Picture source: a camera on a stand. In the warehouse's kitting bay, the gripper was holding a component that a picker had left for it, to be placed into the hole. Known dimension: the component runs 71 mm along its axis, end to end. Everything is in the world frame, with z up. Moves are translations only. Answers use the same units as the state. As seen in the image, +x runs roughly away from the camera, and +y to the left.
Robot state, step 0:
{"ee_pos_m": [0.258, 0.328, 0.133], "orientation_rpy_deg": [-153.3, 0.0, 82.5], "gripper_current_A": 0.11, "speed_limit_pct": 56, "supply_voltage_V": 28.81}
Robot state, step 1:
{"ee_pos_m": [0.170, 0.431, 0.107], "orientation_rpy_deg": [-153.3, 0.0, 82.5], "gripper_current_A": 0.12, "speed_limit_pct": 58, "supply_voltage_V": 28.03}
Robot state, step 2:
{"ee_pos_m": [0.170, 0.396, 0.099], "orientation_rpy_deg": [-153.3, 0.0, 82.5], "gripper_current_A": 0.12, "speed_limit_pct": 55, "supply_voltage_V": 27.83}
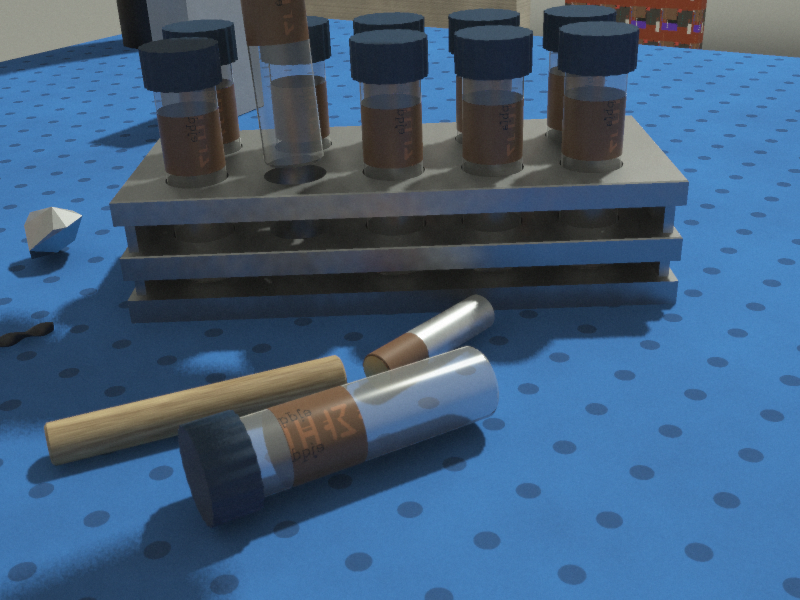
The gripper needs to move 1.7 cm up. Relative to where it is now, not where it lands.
[0.000, 0.000, 0.017]

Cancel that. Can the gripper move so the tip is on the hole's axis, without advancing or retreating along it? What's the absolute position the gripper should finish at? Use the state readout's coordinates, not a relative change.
[0.170, 0.396, 0.099]

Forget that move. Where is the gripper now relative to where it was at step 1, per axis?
[0.000, -0.035, -0.008]

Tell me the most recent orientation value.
[-153.3, 0.0, 82.5]
